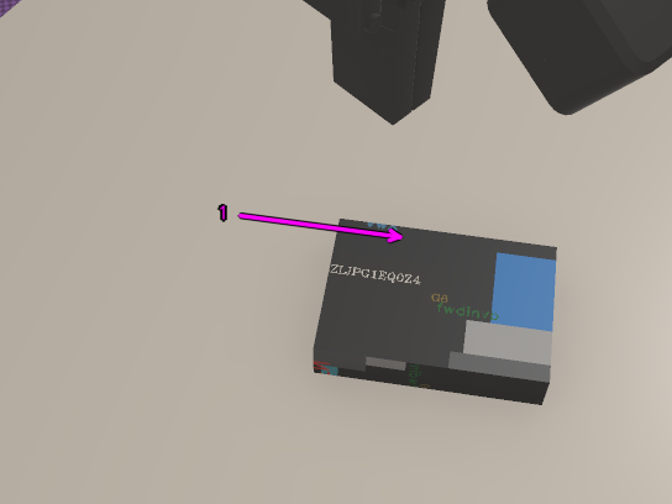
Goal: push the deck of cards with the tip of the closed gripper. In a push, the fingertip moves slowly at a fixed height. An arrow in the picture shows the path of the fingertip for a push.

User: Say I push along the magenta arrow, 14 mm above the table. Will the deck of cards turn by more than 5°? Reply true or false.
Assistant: true
